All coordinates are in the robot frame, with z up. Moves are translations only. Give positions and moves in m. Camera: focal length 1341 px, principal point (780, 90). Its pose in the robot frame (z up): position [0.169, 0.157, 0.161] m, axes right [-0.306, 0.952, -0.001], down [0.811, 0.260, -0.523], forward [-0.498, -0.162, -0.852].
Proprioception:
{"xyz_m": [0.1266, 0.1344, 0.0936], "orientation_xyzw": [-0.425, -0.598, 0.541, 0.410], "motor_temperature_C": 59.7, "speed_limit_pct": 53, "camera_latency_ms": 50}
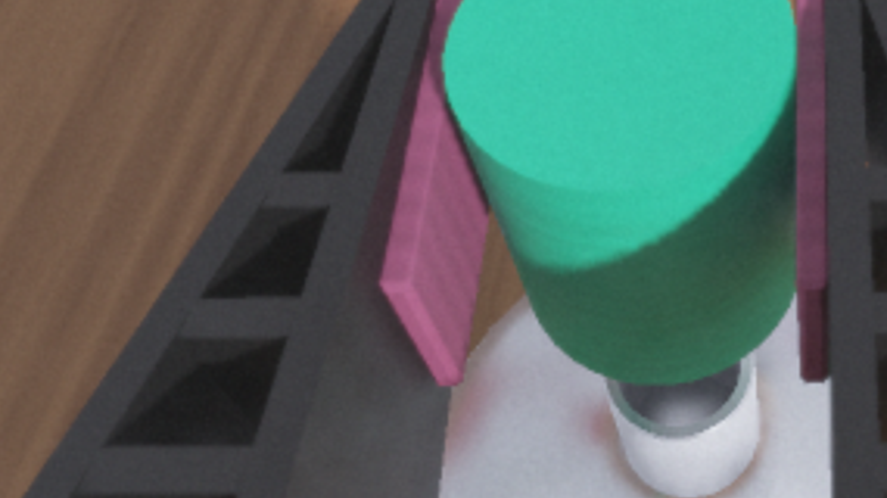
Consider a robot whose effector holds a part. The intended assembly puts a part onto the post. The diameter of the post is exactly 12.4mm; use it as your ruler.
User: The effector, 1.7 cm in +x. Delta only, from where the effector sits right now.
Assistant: [0.0170, 0.0000, 0.0000]

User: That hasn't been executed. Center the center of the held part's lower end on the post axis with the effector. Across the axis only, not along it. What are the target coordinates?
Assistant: [0.1265, 0.1339, 0.0936]
